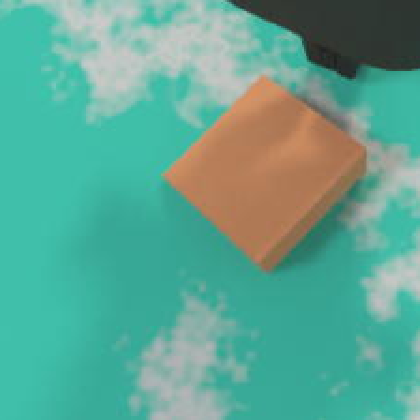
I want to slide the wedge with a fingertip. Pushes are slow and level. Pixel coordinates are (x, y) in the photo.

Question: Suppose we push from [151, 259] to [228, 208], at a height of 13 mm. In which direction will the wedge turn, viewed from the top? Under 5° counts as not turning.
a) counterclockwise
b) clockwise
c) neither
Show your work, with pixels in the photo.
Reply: In the photo, it goes mostly right.
The center of mass is at [277, 180].
The push's line passes through the center of mass.
Pushing right, through the center of mass, slides it with almost no turn.
Answer: c
